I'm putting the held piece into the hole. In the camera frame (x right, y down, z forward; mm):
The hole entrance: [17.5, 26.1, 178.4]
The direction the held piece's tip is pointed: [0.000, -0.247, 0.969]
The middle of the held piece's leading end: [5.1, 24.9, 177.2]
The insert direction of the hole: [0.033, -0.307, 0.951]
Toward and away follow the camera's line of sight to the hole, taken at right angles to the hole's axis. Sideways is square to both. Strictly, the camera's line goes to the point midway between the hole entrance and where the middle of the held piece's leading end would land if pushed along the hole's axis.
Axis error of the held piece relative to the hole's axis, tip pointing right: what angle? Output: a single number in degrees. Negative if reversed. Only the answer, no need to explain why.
-2
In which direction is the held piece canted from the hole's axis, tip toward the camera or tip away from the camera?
Away
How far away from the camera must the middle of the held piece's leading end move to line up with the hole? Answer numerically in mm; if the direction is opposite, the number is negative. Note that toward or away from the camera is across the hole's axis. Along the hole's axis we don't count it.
2.4
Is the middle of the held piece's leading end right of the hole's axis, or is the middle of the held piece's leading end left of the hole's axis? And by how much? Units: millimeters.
Left, 12.2 mm
